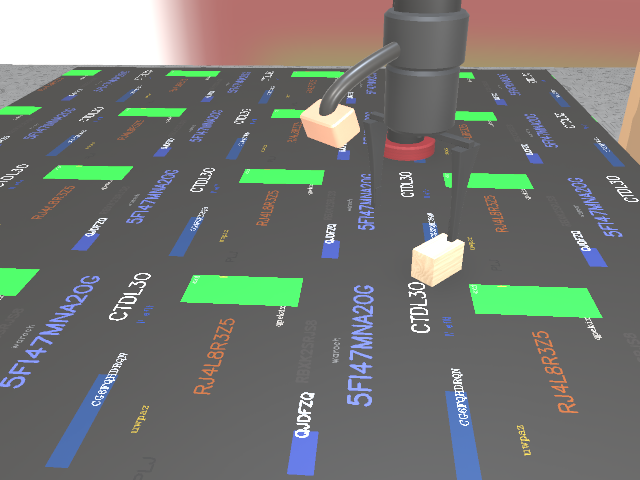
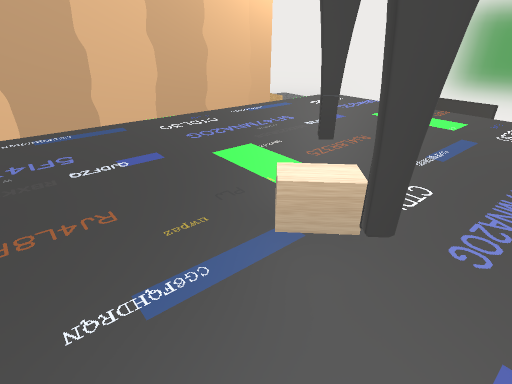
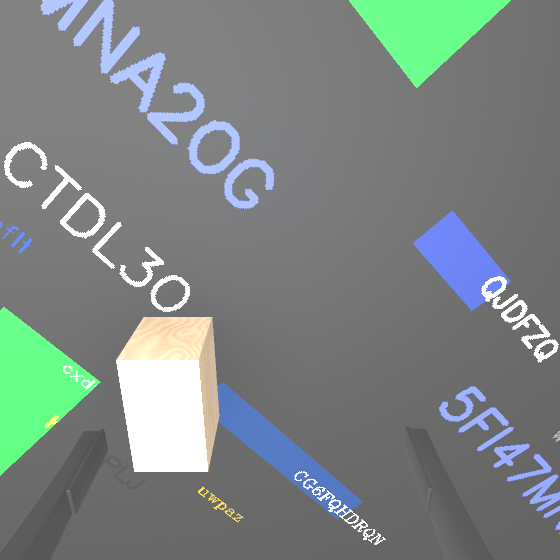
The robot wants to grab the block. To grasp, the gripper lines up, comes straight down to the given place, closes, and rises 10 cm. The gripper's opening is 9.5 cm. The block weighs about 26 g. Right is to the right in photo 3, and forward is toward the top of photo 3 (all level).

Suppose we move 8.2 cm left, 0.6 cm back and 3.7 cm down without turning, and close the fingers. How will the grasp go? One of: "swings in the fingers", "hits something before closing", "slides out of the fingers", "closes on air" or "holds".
hits something before closing
